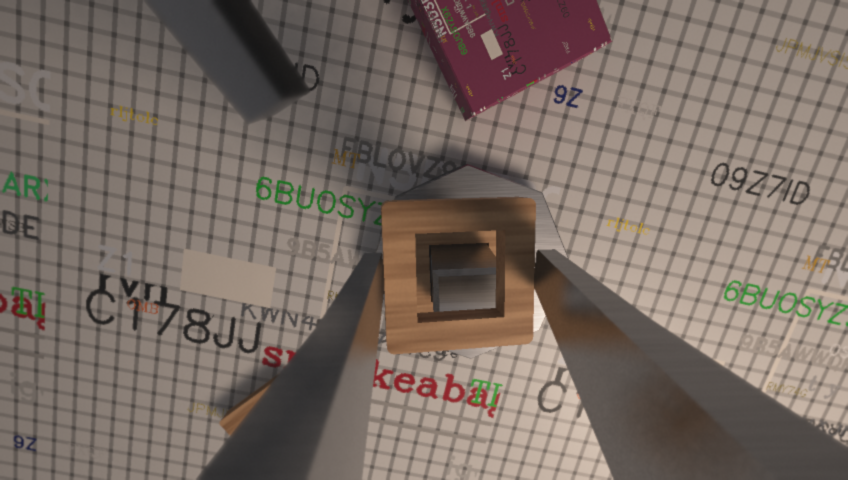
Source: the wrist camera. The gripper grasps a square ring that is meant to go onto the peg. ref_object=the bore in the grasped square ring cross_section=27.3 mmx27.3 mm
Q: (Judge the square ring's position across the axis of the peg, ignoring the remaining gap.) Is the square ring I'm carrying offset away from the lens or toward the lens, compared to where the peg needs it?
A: It's offset toward the lens.
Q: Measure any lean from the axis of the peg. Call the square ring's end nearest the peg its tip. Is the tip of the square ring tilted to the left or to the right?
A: The tip is tilted to the left.
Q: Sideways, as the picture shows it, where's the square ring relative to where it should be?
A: Too far left
